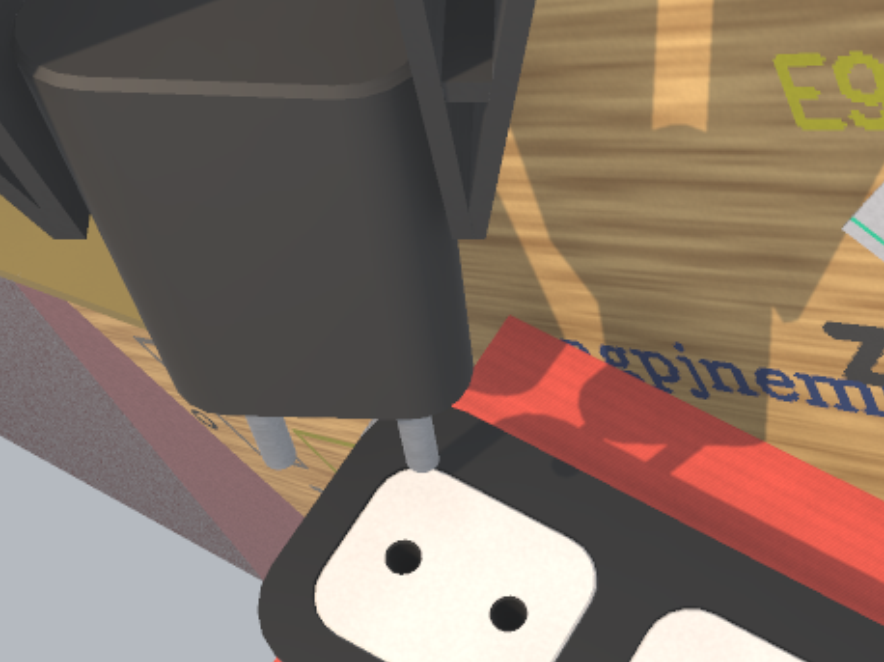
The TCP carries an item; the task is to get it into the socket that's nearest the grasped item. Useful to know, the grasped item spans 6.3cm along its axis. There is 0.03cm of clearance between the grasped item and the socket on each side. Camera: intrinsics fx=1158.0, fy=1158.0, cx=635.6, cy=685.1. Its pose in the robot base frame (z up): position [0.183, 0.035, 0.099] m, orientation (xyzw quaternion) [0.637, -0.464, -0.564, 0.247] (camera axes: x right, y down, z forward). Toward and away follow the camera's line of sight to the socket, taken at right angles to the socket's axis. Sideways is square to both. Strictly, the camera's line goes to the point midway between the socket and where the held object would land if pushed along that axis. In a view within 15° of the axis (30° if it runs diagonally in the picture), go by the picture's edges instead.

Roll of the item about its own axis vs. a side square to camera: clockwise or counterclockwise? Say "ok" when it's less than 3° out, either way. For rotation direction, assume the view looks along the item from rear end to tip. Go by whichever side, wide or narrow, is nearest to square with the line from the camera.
clockwise
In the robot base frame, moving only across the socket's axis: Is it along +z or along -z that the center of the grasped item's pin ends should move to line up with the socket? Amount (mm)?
+z, 2.0 mm
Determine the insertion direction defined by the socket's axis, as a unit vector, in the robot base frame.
[-1.00, 0.08, 0.00]
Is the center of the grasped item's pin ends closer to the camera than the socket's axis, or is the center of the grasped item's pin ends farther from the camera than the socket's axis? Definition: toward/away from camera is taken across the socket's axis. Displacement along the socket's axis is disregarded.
farther
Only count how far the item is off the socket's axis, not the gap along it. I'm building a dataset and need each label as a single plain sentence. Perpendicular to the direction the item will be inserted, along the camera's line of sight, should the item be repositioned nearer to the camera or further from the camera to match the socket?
It should be repositioned nearer to the camera.
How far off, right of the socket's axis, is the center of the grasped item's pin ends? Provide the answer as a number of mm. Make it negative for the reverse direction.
-5.9
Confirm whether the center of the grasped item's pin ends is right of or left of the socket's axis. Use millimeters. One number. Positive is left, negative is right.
5.9
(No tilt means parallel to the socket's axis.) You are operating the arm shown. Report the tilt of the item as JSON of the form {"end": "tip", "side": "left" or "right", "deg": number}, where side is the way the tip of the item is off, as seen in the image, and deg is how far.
{"end": "tip", "side": "left", "deg": 5.9}
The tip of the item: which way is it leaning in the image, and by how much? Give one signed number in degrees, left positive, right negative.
5.9°
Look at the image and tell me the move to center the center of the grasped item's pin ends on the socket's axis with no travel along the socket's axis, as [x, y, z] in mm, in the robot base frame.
[-1.0, -13.1, 2.0]
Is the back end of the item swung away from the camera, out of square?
Yes
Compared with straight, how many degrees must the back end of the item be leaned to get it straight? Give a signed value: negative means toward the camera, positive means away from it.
-6.6°
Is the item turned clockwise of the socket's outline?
No.
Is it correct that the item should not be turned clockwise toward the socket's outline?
No
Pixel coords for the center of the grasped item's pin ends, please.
[352, 460]
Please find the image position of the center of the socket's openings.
[455, 585]
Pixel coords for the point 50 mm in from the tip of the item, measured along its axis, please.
[258, 149]
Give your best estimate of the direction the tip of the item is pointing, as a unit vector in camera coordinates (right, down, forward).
[-0.04, 0.42, 0.91]
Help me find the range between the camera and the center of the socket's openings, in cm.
18.1 cm
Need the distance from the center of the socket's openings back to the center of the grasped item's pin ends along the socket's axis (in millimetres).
25.4 mm
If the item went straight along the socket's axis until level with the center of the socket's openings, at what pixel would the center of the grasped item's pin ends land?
[390, 536]
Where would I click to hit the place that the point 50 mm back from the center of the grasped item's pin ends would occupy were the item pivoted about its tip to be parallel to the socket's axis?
[226, 210]
